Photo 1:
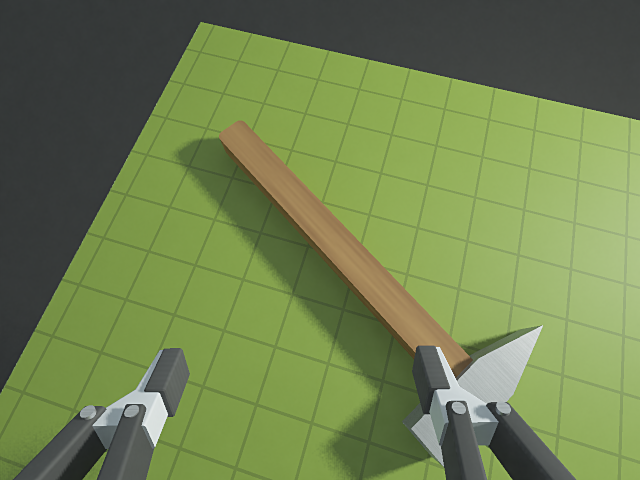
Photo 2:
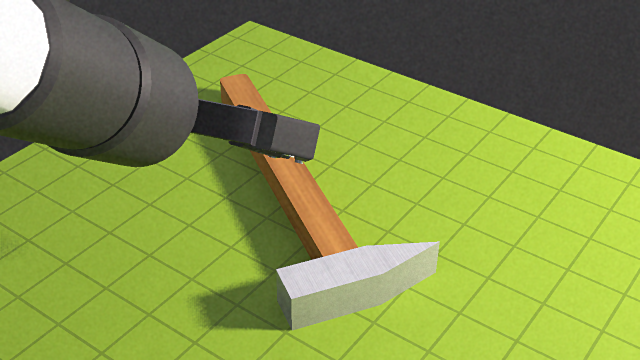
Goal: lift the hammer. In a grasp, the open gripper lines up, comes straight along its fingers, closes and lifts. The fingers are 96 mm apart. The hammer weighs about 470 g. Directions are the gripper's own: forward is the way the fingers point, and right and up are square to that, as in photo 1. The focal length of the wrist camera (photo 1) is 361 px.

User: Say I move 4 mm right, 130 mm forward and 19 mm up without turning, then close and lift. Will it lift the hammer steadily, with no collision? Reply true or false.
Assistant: false
